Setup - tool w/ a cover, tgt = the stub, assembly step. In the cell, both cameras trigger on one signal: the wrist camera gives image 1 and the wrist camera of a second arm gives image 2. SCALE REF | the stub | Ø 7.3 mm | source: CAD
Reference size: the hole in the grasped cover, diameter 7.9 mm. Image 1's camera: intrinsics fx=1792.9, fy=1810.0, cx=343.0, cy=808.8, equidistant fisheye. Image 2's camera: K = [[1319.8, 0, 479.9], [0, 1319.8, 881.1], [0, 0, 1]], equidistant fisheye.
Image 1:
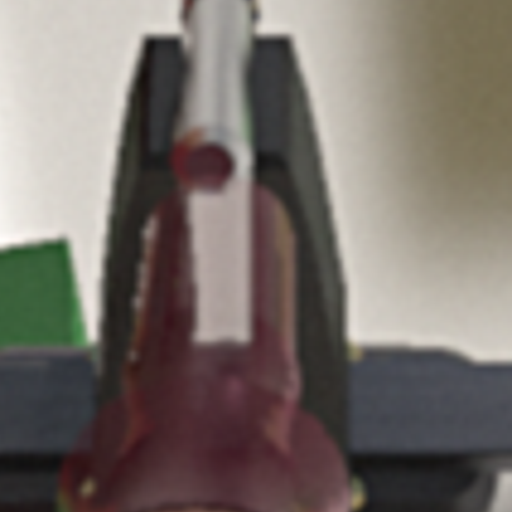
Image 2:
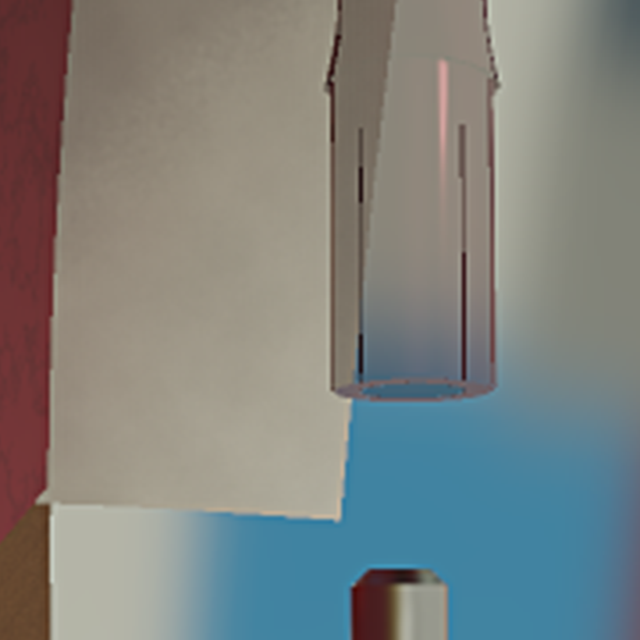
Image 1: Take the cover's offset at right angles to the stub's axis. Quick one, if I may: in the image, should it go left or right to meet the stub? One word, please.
left
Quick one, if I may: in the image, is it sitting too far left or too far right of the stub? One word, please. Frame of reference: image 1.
right
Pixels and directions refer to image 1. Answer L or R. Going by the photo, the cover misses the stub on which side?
R
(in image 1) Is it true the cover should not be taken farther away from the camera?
Yes
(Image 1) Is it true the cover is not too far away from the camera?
No
